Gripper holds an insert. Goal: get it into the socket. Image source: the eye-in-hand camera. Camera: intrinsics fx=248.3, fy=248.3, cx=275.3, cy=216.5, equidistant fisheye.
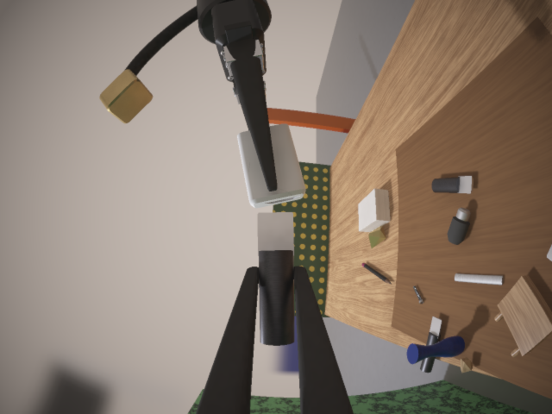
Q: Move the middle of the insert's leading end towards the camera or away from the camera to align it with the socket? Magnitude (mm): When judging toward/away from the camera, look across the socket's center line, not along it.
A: Hard to tell from this view: somewhere between 7.0 mm away and 19.0 mm away. A closer look or another angle would help.

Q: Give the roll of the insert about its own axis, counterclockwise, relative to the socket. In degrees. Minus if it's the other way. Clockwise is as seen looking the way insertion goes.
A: -1

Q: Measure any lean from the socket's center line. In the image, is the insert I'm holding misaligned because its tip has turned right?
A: Yes

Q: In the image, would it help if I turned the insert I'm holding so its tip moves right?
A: No

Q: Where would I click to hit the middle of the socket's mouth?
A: (282,200)

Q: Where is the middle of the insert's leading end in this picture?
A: (275,212)

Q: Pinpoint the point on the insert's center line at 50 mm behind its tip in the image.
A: (276,298)

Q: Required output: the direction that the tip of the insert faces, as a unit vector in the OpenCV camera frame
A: [-0.02, -0.98, 0.18]

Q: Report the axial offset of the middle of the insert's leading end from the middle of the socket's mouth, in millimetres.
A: 10.0 mm

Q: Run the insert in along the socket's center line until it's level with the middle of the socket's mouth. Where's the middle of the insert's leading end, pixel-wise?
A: (271,197)
